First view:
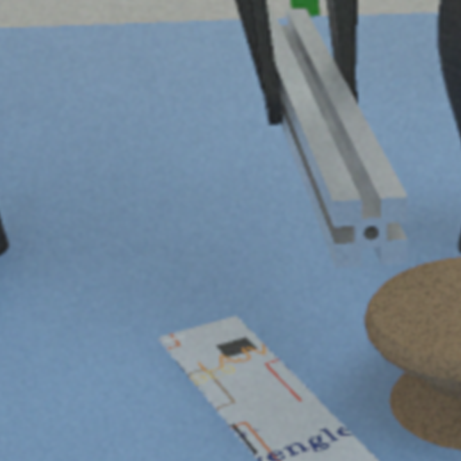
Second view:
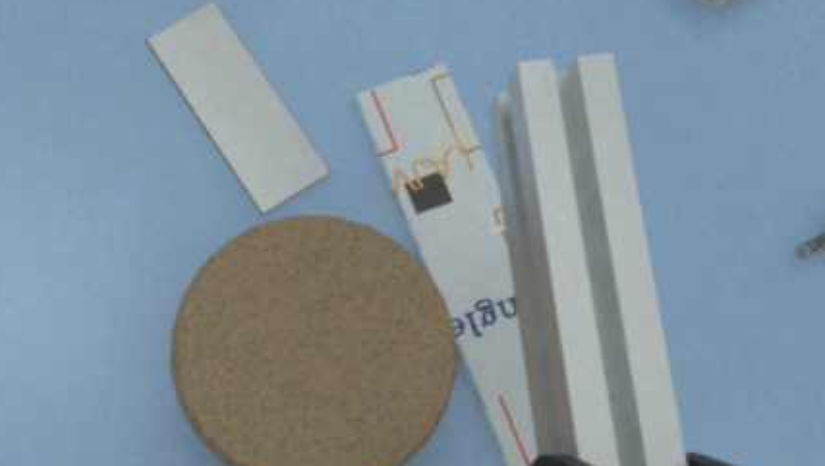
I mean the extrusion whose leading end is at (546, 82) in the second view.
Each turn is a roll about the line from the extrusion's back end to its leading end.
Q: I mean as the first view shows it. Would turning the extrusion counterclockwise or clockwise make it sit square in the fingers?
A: Counterclockwise
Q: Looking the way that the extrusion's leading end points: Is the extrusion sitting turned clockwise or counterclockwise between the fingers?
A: Counterclockwise
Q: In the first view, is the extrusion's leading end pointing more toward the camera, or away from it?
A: Toward
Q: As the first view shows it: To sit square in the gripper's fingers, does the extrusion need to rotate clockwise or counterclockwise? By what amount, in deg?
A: Counterclockwise, 2.7 degrees
